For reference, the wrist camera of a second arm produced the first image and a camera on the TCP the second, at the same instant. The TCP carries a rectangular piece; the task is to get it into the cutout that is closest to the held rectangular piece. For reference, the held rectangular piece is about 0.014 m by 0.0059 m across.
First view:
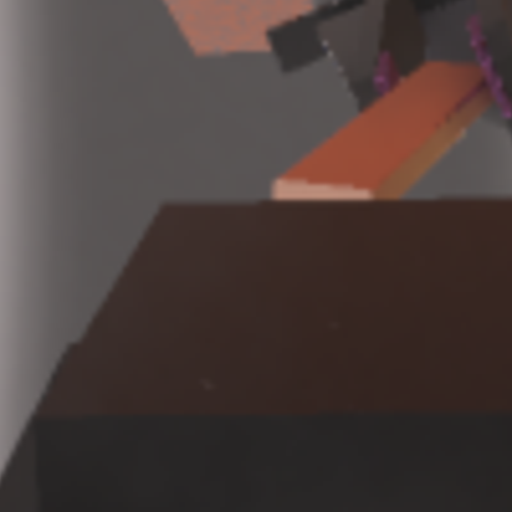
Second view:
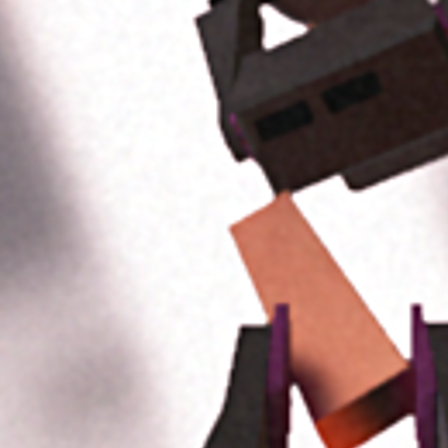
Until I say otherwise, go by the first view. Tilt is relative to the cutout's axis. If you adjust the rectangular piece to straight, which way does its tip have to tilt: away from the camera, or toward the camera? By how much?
Toward the camera, 4.3 degrees

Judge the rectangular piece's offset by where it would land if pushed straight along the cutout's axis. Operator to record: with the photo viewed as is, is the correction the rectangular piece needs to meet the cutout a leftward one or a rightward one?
Rightward

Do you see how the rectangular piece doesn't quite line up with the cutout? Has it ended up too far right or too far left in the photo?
It's ended up too far left.

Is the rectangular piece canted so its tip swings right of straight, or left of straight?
Left
